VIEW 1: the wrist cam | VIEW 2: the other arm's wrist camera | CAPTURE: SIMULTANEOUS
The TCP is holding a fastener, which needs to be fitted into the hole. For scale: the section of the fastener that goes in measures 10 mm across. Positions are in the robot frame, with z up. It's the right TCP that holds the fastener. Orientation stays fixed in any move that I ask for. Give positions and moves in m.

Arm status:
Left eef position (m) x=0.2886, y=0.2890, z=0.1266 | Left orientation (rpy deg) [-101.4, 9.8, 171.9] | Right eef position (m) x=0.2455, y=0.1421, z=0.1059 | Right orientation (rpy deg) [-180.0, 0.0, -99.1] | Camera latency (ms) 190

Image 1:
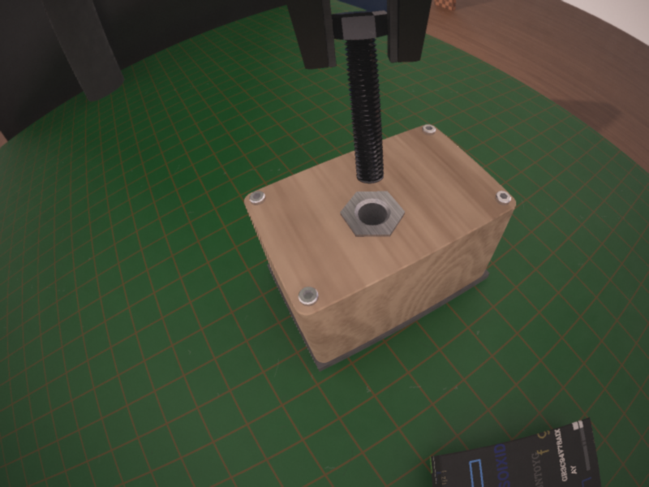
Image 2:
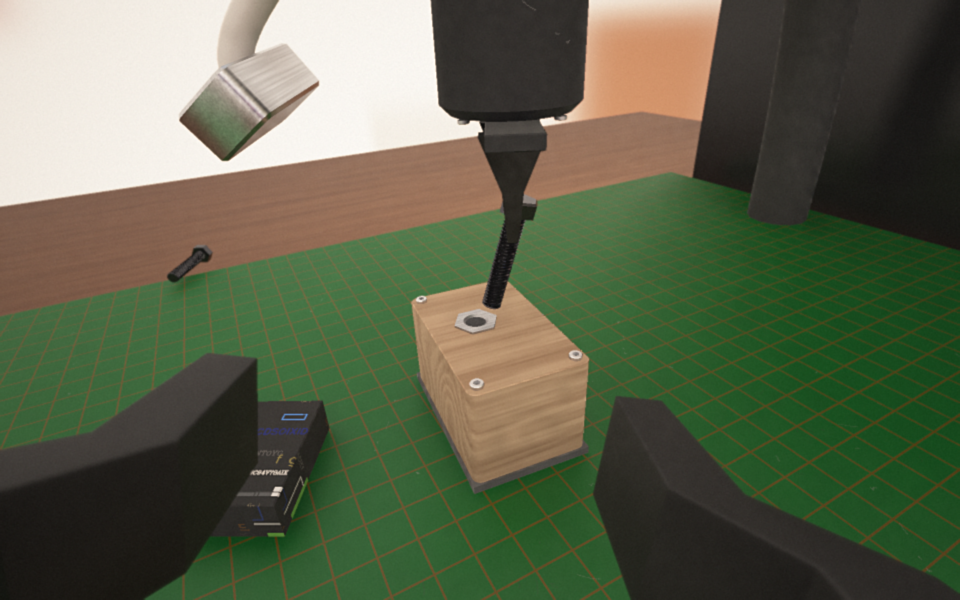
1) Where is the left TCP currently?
x=0.2886, y=0.2890, z=0.1266
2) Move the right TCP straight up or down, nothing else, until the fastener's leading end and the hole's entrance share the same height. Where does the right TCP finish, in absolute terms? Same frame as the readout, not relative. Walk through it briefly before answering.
Now at x=0.2455, y=0.1421, z=0.1059
Move by x=0.0000, y=0.0000, z=-0.0092
x: 0.2455 + 0.0000 = 0.2455
y: 0.1421 + 0.0000 = 0.1421
z: 0.1059 - 0.0092 = 0.0967
=> x=0.2455, y=0.1421, z=0.0967
